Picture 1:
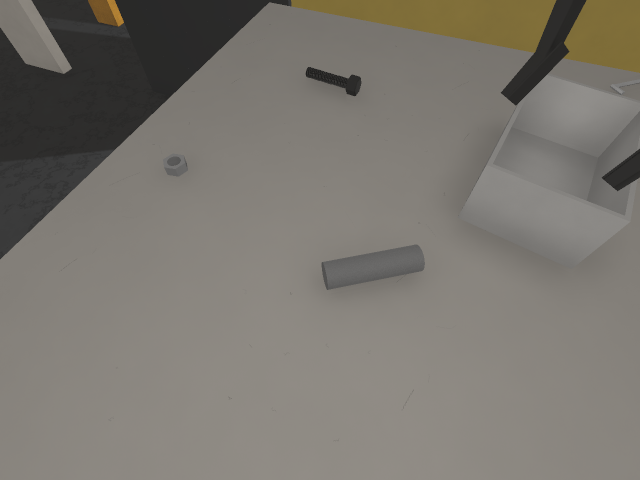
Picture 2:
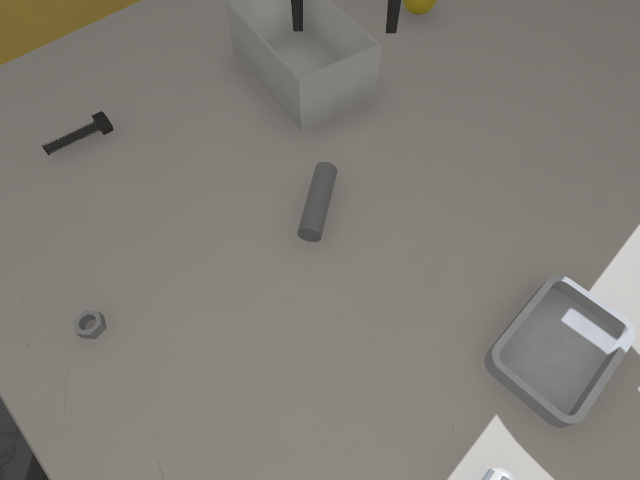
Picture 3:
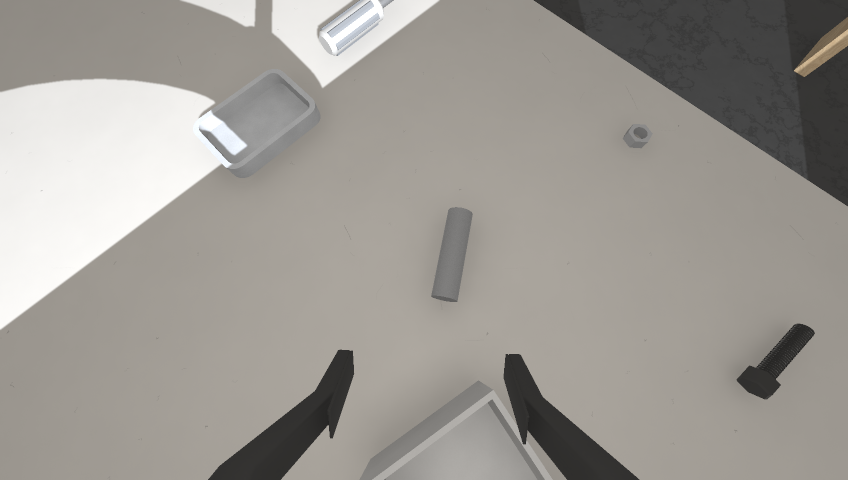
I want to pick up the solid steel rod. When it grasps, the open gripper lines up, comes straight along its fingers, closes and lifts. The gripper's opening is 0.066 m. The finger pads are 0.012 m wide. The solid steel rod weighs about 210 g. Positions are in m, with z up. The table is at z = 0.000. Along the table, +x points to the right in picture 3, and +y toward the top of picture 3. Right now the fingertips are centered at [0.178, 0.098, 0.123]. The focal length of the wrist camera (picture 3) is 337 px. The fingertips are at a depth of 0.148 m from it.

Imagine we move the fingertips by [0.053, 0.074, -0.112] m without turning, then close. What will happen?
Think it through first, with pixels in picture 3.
Open fingertips: [453, 260] and [533, 262]
Their height above the table: 0.011 m
Way in: a finger hits the solid steel rod at [448, 275].
Answer: A finger hits the solid steel rod on the way in.

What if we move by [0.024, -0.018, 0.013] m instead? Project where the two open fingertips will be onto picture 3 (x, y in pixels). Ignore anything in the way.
[404, 411] and [577, 416]

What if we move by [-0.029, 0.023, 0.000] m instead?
[294, 308] and [437, 311]
